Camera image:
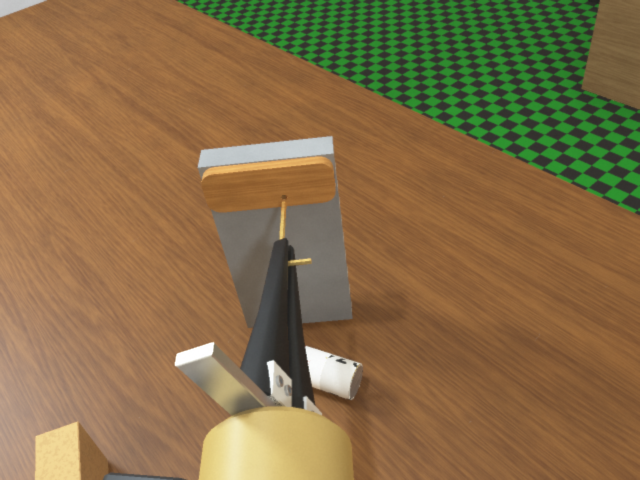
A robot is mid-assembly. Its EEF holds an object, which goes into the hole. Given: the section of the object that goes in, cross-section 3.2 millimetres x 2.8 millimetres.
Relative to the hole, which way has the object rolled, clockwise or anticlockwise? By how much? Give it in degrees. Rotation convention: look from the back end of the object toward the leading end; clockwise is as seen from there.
Can't tell exactly from this view: probably between 37 deg clockwise and 22 deg anticlockwise. A closer look or another angle would help.
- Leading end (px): [284, 202]
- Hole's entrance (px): [284, 197]
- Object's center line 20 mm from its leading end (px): [282, 225]
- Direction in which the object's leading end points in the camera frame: [0.00, -0.72, 0.69]
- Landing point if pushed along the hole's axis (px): [284, 197]
